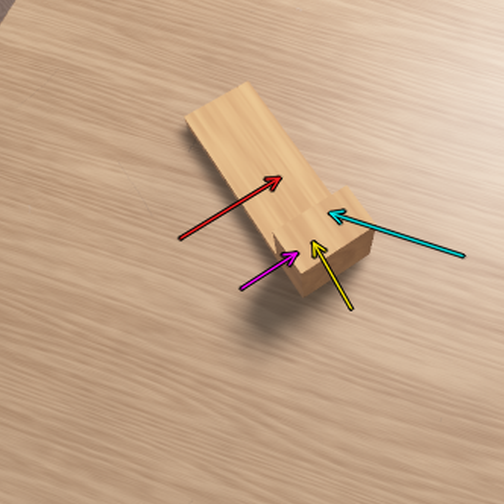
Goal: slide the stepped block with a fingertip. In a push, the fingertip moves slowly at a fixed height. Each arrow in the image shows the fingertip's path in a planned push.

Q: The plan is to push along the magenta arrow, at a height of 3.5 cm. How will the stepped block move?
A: It slides, and turns counterclockwise by about 10° (seen from above).
